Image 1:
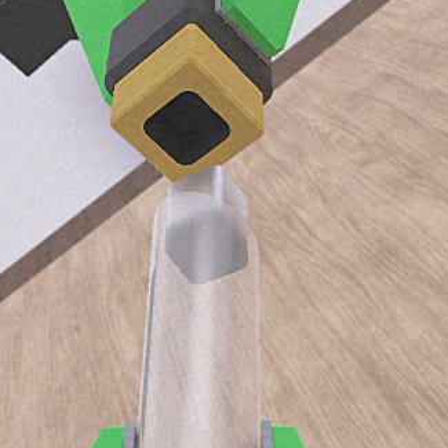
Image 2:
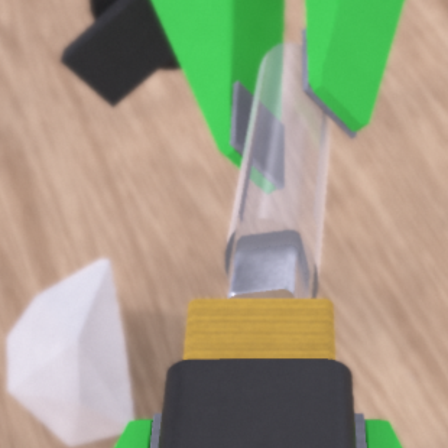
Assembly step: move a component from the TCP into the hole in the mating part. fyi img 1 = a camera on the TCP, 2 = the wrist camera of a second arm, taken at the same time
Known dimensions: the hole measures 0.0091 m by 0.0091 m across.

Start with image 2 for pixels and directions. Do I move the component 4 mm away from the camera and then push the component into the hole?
No. That move goes the wrong way. Tilt the component's back end 4° left and 3° towards the camera, pivoting on its tip. Roll it 12° counterclockwise, as seen from its back end. Shift the component 4 mm towards the camera. Then guide it straight in.
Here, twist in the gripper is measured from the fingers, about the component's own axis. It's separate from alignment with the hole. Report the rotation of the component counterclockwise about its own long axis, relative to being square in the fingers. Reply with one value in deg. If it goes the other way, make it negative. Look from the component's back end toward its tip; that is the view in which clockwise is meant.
29
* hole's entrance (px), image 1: [187, 129]
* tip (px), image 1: [208, 194]
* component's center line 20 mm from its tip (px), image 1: [204, 312]
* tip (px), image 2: [265, 317]
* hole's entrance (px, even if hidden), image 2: [262, 347]
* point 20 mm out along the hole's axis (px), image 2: [264, 227]
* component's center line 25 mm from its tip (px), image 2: [282, 194]
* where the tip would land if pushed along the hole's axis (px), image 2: [264, 375]
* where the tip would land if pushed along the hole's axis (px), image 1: [208, 151]
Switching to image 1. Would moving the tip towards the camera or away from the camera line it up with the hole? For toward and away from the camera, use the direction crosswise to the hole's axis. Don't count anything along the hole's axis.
towards
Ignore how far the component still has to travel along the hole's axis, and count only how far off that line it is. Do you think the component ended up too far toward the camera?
No
